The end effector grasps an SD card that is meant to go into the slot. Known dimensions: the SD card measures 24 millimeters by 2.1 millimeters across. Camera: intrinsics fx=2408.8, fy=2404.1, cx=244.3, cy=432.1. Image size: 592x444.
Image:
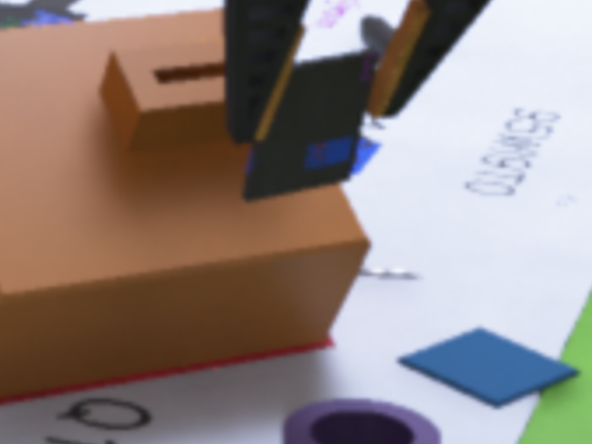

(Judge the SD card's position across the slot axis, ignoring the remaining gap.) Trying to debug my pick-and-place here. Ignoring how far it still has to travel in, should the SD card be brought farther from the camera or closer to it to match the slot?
Farther
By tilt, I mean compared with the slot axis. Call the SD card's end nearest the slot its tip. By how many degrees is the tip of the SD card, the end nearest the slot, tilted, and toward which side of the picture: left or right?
9.0° to the right
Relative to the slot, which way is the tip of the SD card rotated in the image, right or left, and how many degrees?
Right, 9.0 degrees
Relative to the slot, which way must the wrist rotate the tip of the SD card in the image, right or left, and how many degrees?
Left, 9.0 degrees
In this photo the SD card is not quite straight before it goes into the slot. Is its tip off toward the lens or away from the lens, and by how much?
Toward the lens, 7.9°
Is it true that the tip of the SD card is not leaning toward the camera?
No
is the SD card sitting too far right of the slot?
yes
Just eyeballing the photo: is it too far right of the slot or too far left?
It's too far right.
